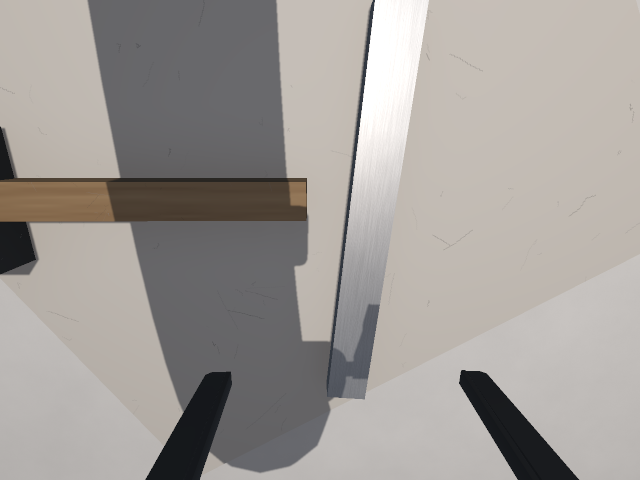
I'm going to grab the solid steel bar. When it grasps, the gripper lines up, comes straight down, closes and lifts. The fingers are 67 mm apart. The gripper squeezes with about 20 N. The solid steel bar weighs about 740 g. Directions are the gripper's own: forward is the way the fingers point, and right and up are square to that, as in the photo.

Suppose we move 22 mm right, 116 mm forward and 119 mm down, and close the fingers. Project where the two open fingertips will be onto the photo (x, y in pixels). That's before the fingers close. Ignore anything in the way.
(309, 403) and (399, 403)

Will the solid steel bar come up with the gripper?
No.

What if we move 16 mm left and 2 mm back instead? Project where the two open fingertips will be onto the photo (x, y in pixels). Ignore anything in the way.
(173, 381) and (406, 380)

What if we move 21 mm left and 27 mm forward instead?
(192, 327) and (372, 326)

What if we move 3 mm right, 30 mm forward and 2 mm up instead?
(259, 319) and (435, 319)

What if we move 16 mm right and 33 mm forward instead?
(292, 317) and (462, 317)
